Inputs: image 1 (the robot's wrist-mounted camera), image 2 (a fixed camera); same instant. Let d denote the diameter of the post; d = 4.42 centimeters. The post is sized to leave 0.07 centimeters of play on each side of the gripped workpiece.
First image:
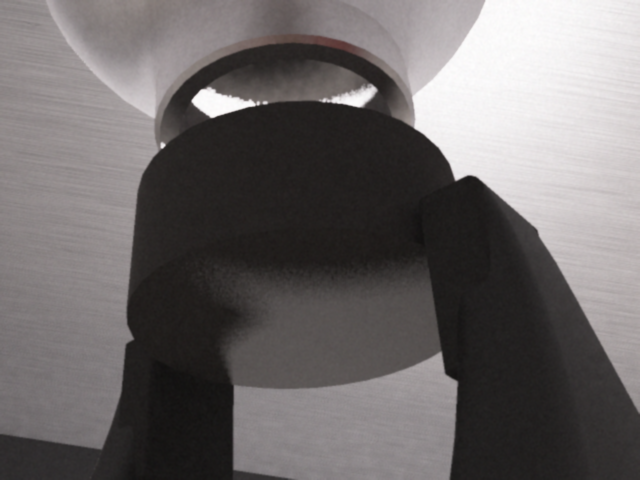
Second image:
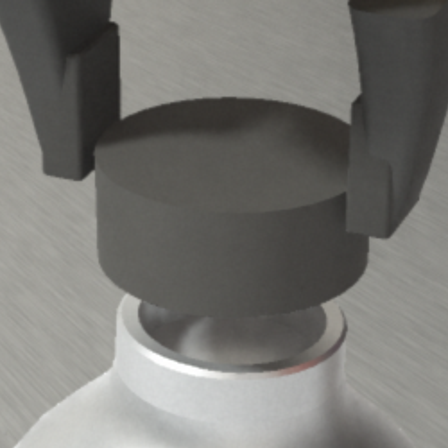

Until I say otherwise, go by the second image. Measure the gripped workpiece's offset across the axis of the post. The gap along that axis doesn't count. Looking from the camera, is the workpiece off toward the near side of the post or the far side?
Near side
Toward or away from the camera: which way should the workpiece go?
Away from the camera
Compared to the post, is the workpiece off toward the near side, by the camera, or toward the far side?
Toward the near side, 1.2 mm.
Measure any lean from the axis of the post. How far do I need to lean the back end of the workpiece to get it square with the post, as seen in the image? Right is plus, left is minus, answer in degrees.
2.3°
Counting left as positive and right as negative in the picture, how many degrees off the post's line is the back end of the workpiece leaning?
2.3°
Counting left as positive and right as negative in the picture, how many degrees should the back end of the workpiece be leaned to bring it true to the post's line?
-2.3°
